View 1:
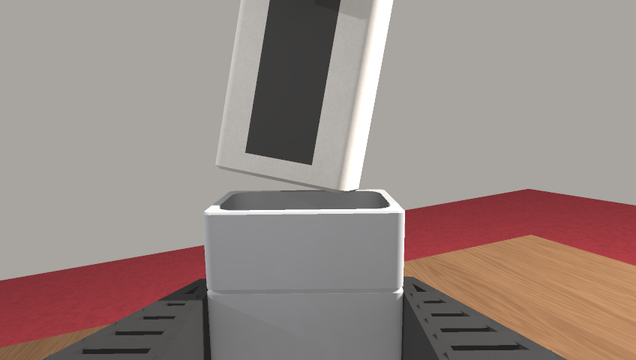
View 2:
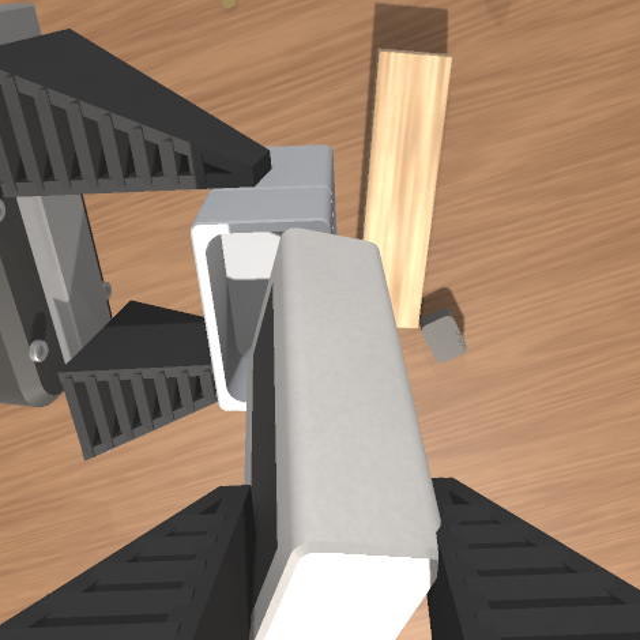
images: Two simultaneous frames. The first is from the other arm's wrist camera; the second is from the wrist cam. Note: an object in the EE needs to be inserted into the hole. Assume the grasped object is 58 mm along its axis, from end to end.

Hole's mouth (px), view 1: (305, 199)
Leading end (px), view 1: (287, 179)
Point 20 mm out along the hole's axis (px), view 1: (304, 111)
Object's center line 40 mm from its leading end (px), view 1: (315, 18)
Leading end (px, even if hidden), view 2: (309, 309)
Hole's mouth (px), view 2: (270, 323)
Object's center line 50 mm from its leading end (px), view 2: (330, 564)
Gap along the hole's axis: 3.5 mm
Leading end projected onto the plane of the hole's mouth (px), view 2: (310, 299)
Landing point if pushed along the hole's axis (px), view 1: (288, 193)
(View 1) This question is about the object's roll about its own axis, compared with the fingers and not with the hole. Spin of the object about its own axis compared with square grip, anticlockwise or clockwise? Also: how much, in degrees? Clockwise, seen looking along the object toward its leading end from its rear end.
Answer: Clockwise, 18 degrees
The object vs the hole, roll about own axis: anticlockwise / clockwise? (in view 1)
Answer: Clockwise
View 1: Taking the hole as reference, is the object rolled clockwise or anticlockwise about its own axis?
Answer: Clockwise
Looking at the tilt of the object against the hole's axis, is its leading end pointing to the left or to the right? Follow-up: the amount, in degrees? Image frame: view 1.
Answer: Left, 11 degrees
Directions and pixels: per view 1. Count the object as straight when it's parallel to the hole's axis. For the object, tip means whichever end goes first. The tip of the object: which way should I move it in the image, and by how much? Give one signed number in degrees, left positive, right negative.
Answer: -11°
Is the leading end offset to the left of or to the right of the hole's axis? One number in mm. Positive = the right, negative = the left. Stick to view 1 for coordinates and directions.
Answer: -4.2
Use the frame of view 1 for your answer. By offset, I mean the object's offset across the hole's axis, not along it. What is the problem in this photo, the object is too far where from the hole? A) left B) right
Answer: A
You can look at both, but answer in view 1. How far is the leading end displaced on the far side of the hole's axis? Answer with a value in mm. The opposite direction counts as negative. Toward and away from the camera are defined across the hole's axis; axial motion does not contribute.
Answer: 8.1
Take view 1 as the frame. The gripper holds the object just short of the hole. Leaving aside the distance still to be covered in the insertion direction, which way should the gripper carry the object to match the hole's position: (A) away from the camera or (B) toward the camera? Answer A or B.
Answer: B
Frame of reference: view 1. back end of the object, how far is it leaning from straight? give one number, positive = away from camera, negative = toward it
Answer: +4°
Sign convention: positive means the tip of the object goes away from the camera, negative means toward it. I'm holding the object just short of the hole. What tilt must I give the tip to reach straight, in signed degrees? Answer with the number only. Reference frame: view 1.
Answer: 4
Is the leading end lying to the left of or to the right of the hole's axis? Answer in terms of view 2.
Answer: Right
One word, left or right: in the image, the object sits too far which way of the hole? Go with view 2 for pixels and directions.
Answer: right
